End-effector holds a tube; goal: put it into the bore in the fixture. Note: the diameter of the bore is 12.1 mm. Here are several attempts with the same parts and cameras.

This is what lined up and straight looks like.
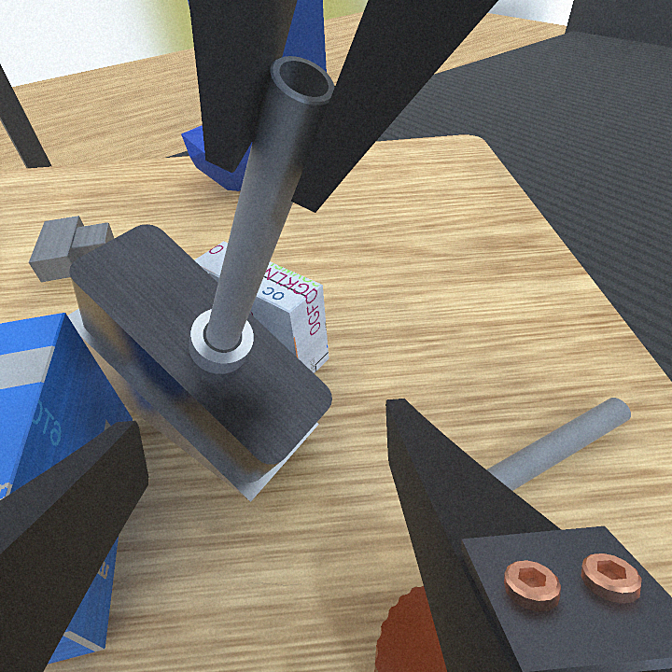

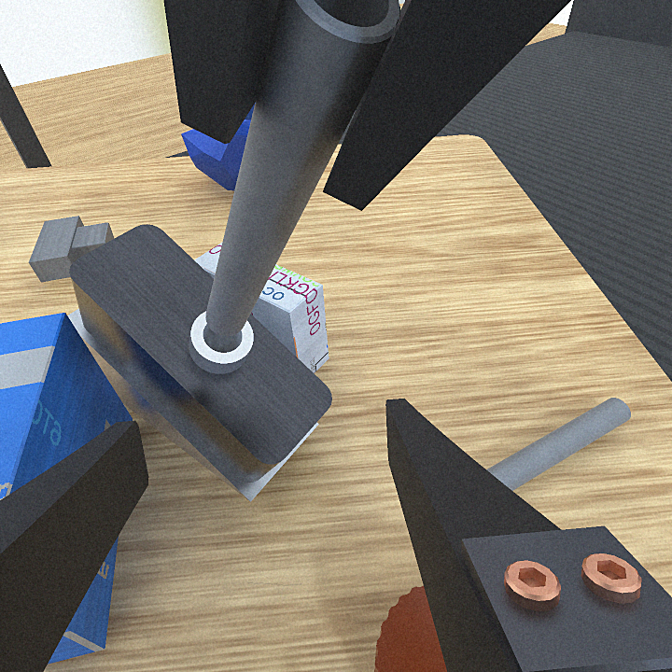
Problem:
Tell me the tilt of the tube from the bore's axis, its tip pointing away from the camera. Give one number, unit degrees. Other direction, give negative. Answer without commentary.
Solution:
10
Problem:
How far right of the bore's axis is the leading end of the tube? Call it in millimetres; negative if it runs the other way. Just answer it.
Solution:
-0.7
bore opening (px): (222, 335)
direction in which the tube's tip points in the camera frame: [-0.33, 0.27, 0.90]

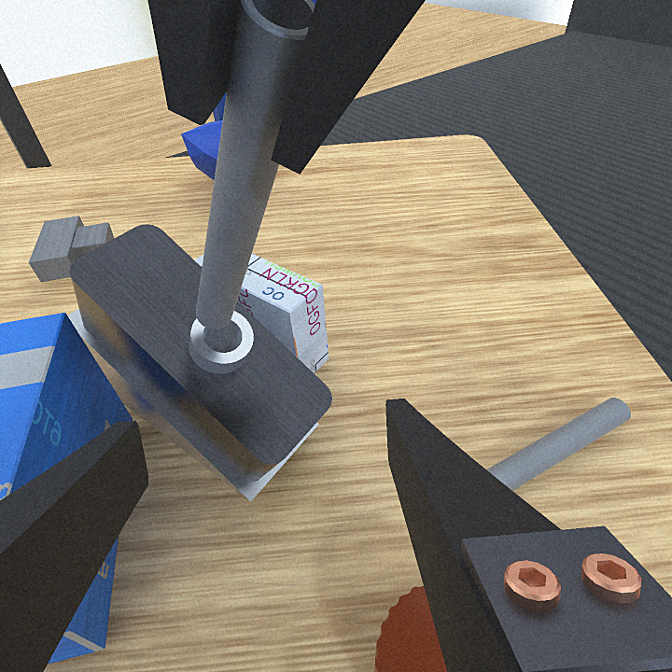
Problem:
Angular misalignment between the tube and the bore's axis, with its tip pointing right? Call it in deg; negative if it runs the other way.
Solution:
1
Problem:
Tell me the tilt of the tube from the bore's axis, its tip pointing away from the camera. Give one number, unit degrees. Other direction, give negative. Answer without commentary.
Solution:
4
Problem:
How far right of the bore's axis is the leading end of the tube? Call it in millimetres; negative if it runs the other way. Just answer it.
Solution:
-4.2
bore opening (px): (222, 335)
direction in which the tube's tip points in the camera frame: [-0.33, 0.38, 0.87]

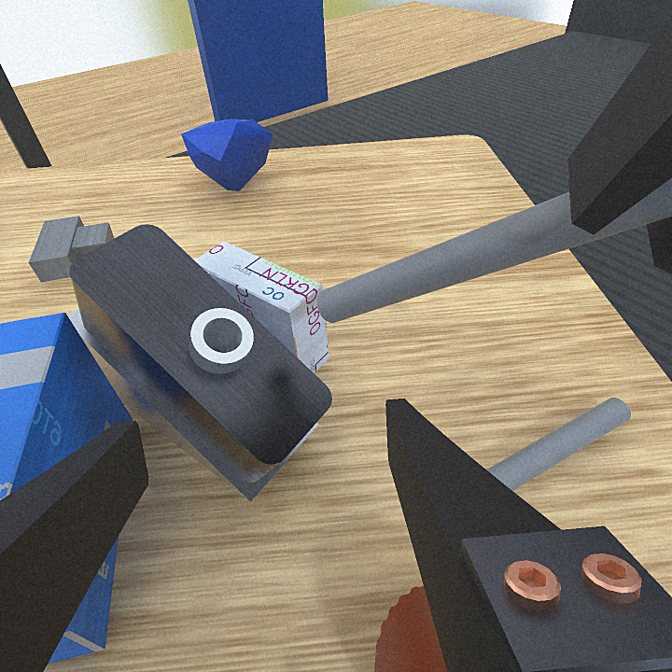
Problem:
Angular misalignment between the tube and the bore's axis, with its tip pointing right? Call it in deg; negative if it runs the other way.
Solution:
-25
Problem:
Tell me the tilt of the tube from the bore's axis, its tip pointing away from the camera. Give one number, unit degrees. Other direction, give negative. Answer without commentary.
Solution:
0
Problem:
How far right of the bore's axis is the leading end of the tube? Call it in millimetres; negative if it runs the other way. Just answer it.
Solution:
24.8
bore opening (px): (222, 335)
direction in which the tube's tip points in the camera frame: [-0.69, 0.20, 0.70]

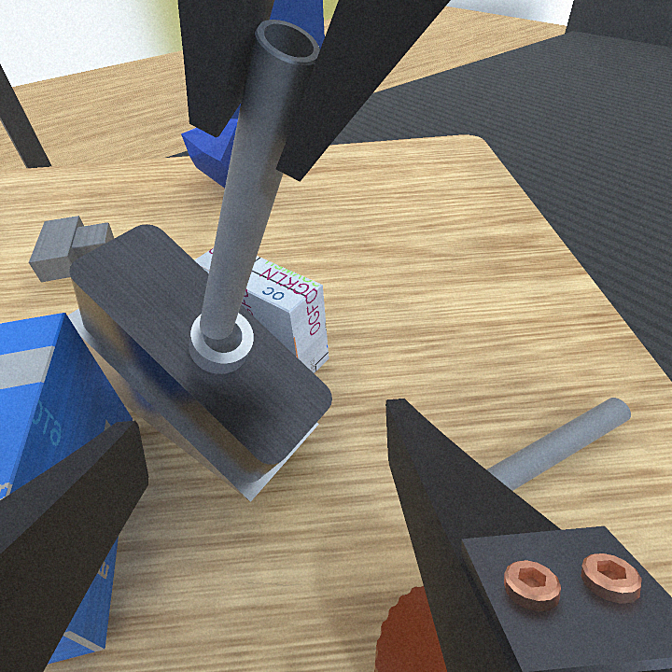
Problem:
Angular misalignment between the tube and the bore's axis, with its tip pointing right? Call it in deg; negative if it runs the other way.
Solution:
1
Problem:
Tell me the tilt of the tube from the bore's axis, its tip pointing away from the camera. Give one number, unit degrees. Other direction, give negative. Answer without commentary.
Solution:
-2
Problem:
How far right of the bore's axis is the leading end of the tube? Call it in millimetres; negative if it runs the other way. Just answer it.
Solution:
-2.7
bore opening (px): (222, 335)
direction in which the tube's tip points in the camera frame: [-0.34, 0.46, 0.82]

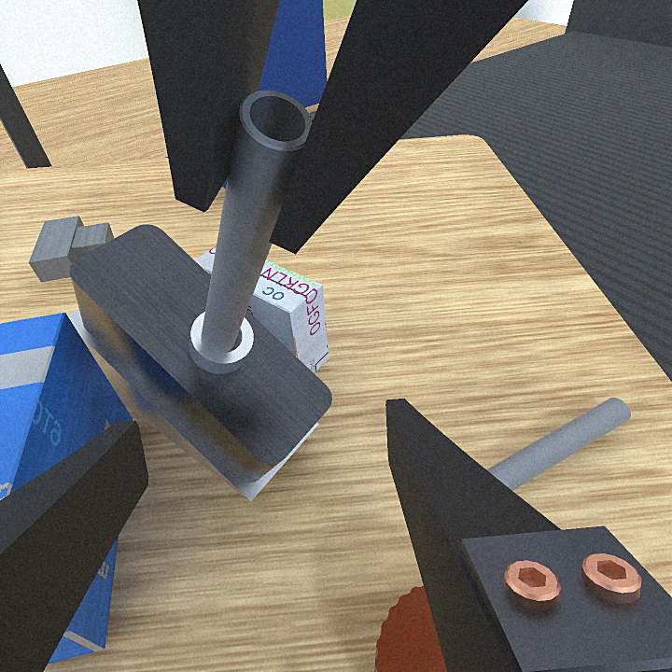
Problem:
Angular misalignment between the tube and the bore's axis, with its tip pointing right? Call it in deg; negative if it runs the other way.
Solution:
0
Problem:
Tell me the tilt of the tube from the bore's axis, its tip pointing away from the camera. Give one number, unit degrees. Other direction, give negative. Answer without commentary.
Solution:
6
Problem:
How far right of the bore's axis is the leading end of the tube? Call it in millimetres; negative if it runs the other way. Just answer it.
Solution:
-1.1
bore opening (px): (222, 335)
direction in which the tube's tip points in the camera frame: [-0.32, 0.34, 0.88]

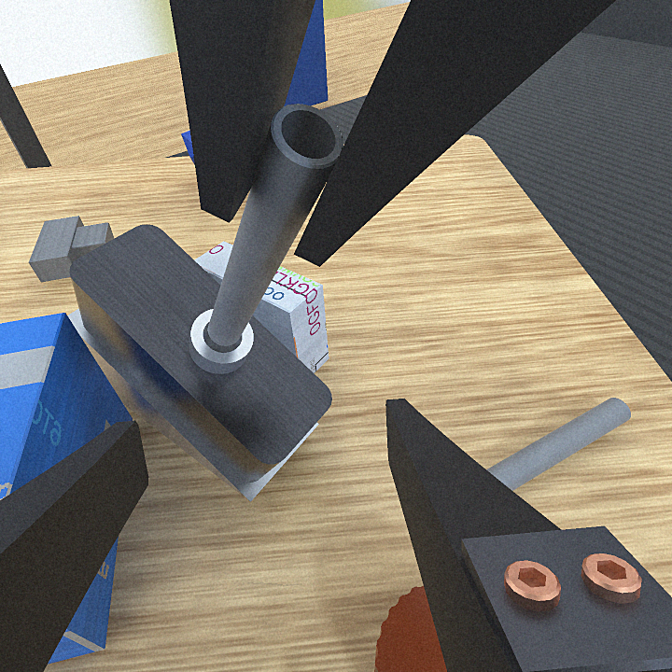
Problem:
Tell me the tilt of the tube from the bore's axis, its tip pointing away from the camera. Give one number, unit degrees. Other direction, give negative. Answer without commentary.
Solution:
9
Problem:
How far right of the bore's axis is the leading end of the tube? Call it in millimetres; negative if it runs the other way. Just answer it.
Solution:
0.1
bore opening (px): (222, 335)
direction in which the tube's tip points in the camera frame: [-0.35, 0.29, 0.89]

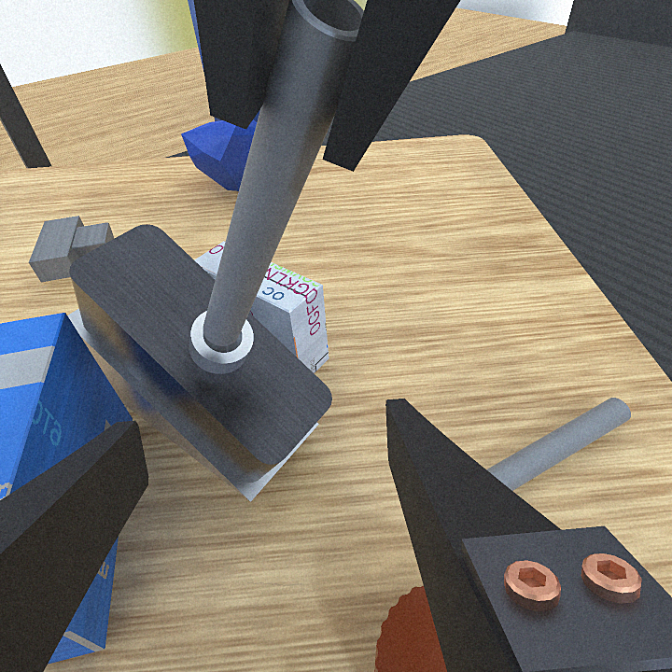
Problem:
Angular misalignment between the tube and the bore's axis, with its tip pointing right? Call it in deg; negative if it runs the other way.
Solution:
-1
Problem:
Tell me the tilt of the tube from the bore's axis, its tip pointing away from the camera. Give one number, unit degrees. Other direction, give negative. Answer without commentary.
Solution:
0
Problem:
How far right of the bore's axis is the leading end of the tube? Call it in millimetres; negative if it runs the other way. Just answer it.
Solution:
-0.8
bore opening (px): (222, 335)
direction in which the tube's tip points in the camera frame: [-0.36, 0.42, 0.83]
